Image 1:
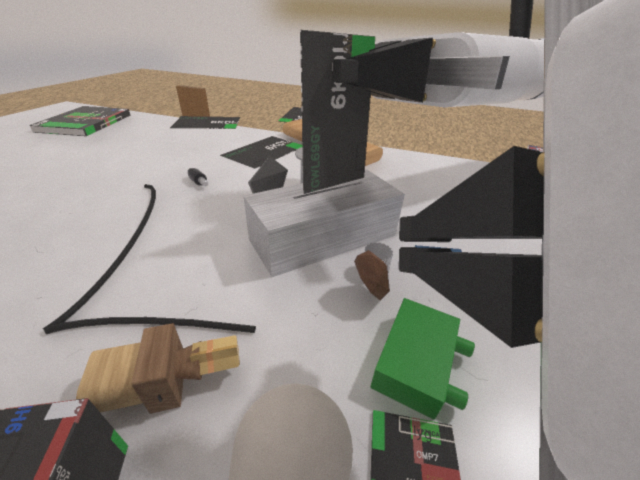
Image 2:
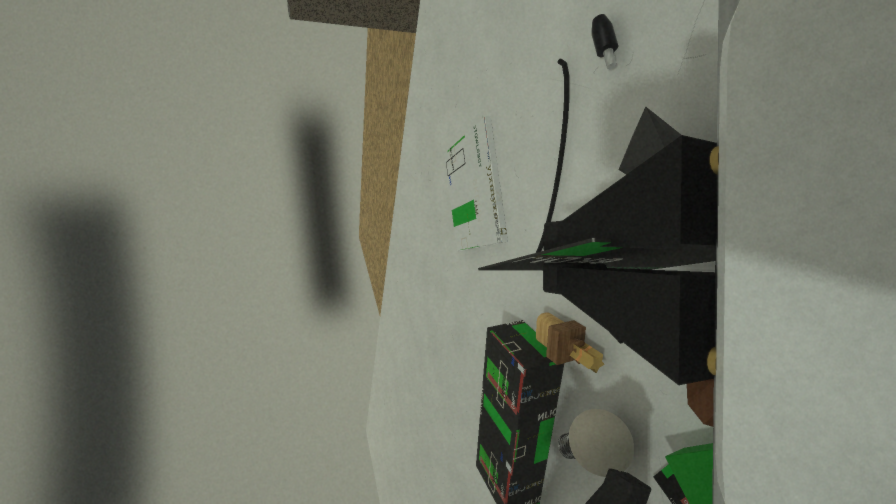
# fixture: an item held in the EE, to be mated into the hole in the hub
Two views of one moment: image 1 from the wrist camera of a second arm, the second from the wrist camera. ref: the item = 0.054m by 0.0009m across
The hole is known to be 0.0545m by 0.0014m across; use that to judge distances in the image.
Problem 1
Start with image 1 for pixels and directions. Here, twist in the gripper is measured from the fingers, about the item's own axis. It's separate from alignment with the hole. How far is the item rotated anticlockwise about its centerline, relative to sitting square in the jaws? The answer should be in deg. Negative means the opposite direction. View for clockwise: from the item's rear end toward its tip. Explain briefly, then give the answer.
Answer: Across its tip, its midline runs from (305, 193) to (362, 178)
Square in the fingers, that would run from (302, 191) to (366, 179)
So it's rolled about 9° anticlockwise
So: 9
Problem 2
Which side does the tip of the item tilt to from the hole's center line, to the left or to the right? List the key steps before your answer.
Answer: Tip at (335, 185)
50 mm back along its center line: (338, 105)
If it were straight, that would be at (341, 107)
The difference has a component of 3.4 px to the left
At about 1.7 px/mm, that's 3.4 / 1.7 = 2.0 mm
Its rear end leans asin(2.0 / 50) = 2° that way, so its tip points to the right
So: right
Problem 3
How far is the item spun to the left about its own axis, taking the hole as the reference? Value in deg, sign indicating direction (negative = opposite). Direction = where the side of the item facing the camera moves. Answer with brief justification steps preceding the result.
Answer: Across its tip, its midline runs from (305, 193) to (362, 178)
Matched to the hole, that would run from (302, 191) to (366, 179)
So it's rolled about 9° to the right
So: -9
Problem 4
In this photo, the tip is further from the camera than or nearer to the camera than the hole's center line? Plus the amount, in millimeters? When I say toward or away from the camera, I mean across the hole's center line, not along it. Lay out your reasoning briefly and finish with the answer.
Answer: Image 1: tip at (335, 185), hole at (329, 189)
Image 2: tip at (707, 261), hole at (705, 252)
Let g be the gap along the axis, d the offset away from image 1's camera, and s the offset to the right in image 1
s ≈ 3.8 mm
In image 1 it looks 3.1 mm out along the axis: 0.89 g + 0.46 d = 3.1
In image 2 it looks 0.3 mm out along the axis: 0.56 g - 0.56 d - 0.61 s = 0.3
Solving: g = 3.9 mm, d = -0.8 mm
So: nearer, 0.8 mm
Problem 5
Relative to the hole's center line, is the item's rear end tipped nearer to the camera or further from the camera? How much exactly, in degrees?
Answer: further, 8°
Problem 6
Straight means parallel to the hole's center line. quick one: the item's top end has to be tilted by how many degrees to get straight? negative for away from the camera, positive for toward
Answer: +8°
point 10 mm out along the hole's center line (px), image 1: (330, 176)
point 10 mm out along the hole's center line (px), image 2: (688, 255)
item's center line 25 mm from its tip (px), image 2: (663, 260)
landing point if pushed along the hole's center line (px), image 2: (713, 259)
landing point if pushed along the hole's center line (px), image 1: (335, 190)
